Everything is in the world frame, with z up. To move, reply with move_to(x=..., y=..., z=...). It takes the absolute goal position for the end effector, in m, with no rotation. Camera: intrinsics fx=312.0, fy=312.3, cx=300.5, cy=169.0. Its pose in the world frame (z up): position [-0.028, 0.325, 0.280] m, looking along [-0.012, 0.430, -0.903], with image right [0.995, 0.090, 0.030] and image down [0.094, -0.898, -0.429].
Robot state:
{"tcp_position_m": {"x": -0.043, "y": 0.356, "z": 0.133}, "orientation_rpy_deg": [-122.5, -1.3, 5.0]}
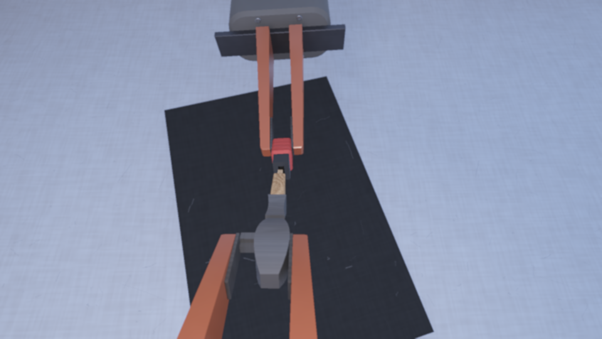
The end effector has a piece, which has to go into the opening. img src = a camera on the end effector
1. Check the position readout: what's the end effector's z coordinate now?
0.133
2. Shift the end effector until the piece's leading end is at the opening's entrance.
move_to(x=-0.043, y=0.361, z=0.127)
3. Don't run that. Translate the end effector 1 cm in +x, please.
move_to(x=-0.033, y=0.356, z=0.133)
